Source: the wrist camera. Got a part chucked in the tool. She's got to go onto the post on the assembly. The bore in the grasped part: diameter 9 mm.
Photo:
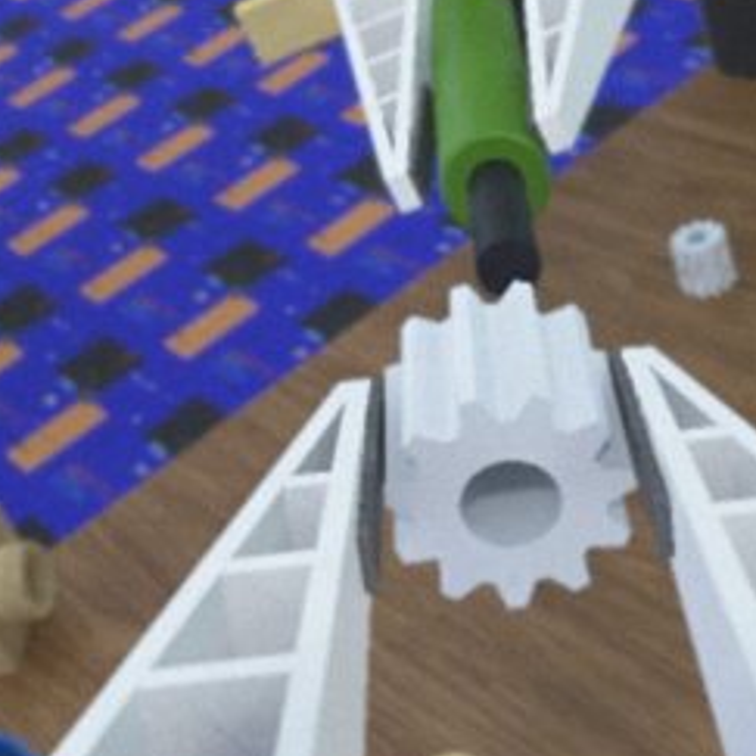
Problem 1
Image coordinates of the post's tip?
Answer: [508, 268]
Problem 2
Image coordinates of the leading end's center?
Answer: [496, 380]
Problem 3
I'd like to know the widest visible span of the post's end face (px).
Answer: 65
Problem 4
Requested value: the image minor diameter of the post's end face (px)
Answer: 58
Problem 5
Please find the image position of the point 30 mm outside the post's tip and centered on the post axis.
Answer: [528, 399]
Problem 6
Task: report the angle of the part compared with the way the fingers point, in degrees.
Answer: 9
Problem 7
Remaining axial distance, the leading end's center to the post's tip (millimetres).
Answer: 27.8 mm
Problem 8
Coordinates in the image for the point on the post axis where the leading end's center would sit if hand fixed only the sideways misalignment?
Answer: [526, 388]
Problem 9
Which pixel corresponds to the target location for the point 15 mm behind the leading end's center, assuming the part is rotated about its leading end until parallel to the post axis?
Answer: [505, 461]
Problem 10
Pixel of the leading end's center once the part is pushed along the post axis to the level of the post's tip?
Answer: [482, 262]
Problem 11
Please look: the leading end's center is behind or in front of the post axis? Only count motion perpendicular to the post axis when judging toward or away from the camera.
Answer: In front
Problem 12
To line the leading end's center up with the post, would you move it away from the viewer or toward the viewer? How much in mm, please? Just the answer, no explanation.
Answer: 1.3 mm away
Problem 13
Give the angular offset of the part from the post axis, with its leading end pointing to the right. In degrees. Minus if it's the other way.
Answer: 0
